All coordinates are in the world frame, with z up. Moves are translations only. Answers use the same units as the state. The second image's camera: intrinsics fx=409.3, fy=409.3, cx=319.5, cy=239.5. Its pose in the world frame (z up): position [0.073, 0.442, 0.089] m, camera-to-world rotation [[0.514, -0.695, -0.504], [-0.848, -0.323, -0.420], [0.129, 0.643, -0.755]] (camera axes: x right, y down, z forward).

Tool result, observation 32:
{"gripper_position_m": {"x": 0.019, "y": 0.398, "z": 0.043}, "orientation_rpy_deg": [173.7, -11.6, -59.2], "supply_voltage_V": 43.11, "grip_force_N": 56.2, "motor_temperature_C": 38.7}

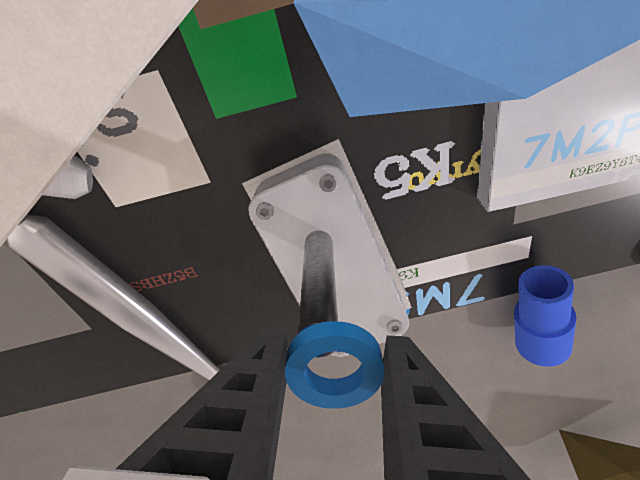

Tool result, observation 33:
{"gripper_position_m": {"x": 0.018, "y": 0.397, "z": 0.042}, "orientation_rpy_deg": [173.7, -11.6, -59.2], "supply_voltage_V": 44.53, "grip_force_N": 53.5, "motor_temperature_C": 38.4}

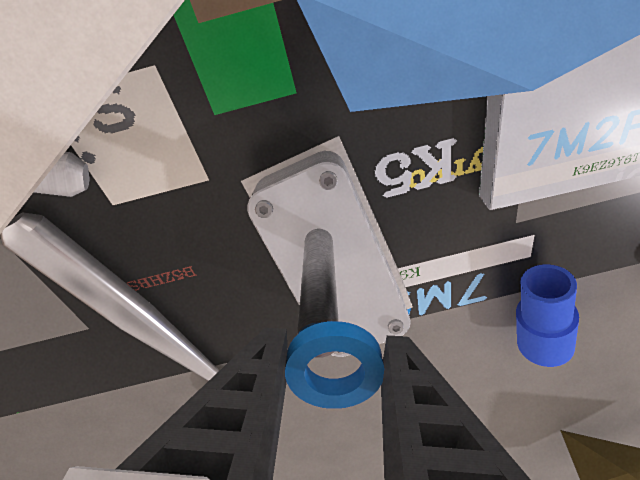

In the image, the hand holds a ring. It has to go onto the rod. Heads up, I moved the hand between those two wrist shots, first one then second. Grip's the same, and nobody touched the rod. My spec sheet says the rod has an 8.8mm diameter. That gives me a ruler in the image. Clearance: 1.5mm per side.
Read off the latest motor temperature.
38.4 C

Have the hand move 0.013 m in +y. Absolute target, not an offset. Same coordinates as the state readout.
{"x": 0.018, "y": 0.410, "z": 0.042}

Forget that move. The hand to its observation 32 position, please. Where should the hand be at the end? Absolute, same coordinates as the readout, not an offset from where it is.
{"x": 0.019, "y": 0.398, "z": 0.043}
